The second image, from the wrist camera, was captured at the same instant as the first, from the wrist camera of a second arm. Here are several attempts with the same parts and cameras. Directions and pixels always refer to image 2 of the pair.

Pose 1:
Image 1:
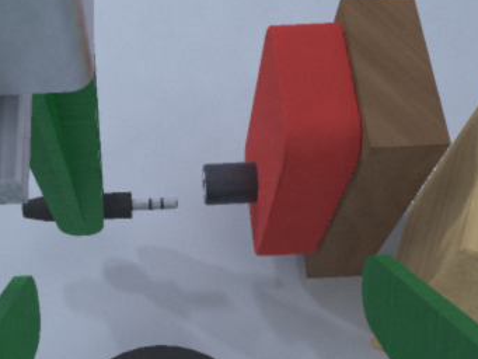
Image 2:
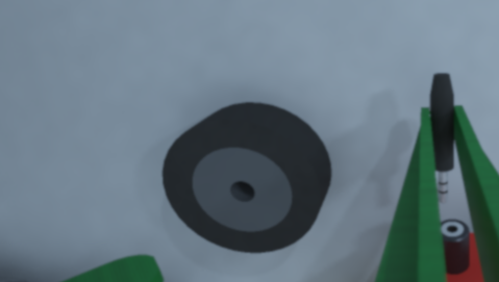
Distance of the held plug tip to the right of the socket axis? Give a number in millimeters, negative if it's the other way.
-2.9

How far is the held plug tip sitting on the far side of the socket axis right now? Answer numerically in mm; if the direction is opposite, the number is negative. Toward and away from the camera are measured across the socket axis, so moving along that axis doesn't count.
5.5

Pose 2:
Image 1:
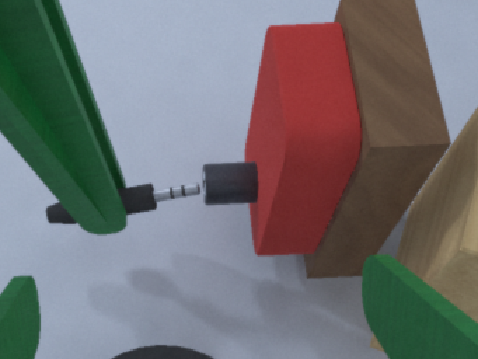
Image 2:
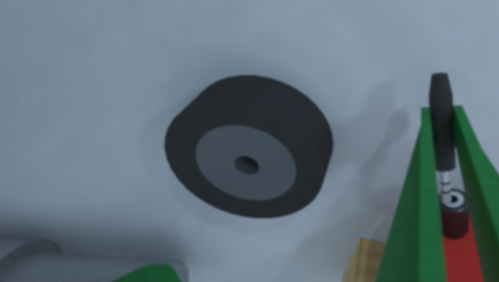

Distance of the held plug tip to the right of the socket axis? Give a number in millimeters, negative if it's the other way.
-2.4

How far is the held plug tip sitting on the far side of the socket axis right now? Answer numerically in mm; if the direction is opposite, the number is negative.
-2.7

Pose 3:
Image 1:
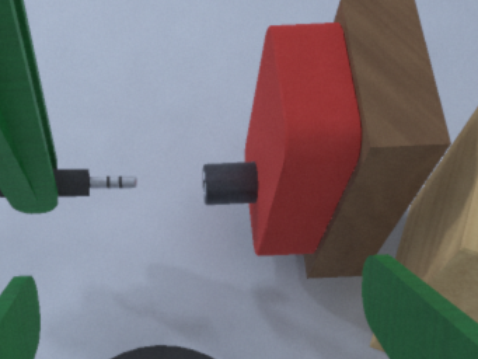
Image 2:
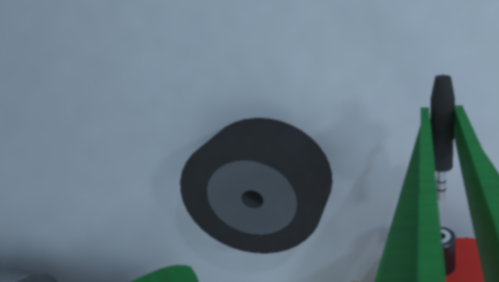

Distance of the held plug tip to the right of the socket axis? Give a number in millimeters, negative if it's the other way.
0.5

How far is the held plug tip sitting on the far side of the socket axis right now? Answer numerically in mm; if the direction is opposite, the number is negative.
-2.6
